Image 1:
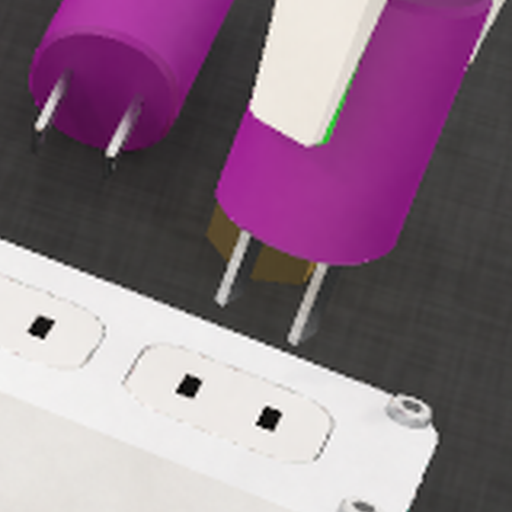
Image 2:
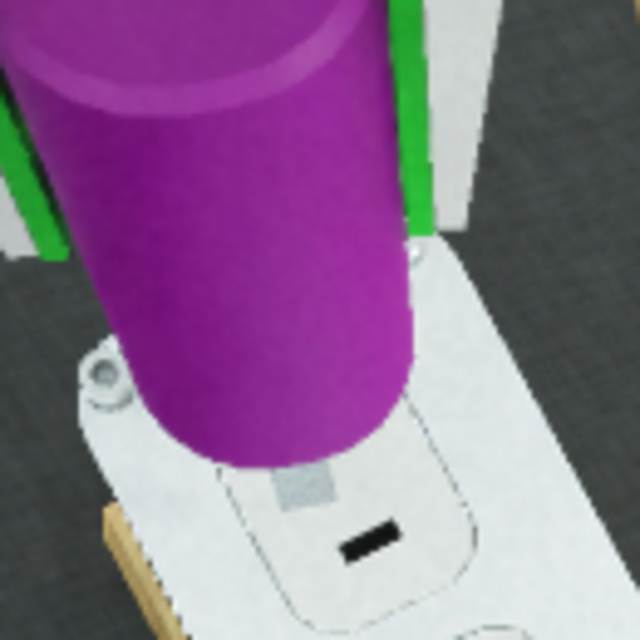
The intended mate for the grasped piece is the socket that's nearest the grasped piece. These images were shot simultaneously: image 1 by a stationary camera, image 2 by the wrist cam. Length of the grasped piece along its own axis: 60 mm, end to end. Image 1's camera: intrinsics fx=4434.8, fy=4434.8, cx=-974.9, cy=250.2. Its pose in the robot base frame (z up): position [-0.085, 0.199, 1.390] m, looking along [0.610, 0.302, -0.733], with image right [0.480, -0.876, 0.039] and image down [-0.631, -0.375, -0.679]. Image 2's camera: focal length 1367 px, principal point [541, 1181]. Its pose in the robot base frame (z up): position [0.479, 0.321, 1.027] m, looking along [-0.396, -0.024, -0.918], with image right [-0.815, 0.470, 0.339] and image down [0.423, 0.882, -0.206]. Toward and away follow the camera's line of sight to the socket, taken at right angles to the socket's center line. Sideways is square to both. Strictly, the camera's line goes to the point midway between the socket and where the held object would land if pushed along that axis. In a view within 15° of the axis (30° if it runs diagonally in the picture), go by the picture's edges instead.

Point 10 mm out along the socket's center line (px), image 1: [251, 347]
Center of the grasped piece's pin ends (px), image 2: [297, 446]
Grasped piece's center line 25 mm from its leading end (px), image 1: [320, 177]
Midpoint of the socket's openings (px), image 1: [229, 402]
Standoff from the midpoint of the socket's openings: 13 mm
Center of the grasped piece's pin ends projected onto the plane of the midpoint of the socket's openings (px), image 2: [312, 510]
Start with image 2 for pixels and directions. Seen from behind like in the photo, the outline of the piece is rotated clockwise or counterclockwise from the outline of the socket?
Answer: clockwise
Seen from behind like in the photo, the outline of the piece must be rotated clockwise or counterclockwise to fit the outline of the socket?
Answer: counterclockwise
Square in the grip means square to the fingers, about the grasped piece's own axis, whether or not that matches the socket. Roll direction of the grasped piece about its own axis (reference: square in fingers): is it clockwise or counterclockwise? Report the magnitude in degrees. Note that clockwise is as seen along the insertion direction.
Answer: 6.0° counterclockwise
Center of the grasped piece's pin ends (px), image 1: [264, 319]
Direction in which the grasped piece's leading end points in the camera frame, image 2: [-0.04, 0.05, 1.00]
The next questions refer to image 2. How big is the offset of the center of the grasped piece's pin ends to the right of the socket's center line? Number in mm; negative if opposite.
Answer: -4
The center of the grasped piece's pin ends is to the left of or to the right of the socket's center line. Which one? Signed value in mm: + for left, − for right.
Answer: 4
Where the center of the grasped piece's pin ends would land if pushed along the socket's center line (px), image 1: [235, 391]
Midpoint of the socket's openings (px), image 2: [345, 495]
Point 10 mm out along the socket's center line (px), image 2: [335, 446]
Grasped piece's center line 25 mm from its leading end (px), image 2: [258, 286]
